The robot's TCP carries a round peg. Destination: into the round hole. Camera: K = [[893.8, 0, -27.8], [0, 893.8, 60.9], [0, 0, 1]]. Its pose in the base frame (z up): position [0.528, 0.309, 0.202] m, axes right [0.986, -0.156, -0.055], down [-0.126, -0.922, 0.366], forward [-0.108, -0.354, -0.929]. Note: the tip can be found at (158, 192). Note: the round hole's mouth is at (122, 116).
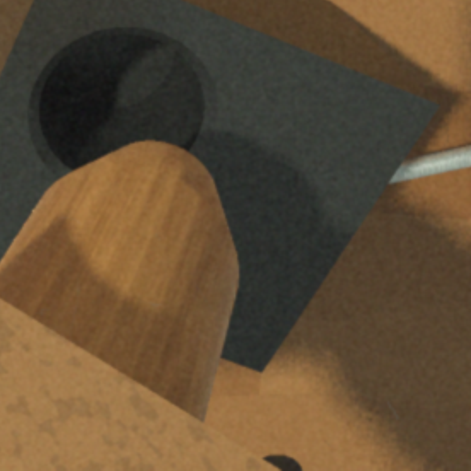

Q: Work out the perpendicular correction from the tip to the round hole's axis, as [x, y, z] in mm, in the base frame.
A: [-2.6, 0.5, 0.0]
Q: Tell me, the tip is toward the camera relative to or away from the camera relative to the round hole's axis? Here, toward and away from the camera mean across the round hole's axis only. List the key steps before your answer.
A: Tip at (158, 192), round hole at (122, 116)
Gap along the axis ≈ 26.3 mm
Pushed straight in, it lands at (137, 117)
Its miss has a component of 4.6 px away from the camera
Scale that way ≈ 5.18 px/mm
Offset = 4.6 / 5.18 = 0.9 mm
=> away
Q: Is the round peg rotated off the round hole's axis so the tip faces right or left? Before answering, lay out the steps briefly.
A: Tip at (158, 192)
50 mm back along its center line: (48, 444)
If it were straight, that would be at (230, 455)
The difference has a component of 175.5 px left
At about 10.2 px/mm, that's 175.5 / 10.2 = 17.2 mm
Its tail end leans asin(17.2 / 50) = 20° that way, so its tip points right
=> right
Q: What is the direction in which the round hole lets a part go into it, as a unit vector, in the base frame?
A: [0.00, 0.00, -1.00]
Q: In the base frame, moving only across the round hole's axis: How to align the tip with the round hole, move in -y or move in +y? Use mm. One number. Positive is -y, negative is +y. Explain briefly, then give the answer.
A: Move right ≈ -2.5 mm, along [0.99, 0.13, 0.00]
Move away from the camera ≈ -0.9 mm, along [0.13, -0.99, 0.00]
y: -2.5 × 0.13 + -0.9 × -0.99 = 0.6 mm
=> -0.6
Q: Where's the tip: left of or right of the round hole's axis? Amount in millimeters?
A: right, 2.5 mm
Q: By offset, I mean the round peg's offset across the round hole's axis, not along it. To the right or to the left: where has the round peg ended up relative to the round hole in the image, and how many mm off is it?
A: To the right, 2.5 mm
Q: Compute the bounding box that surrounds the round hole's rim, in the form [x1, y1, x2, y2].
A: [39, 38, 206, 189]
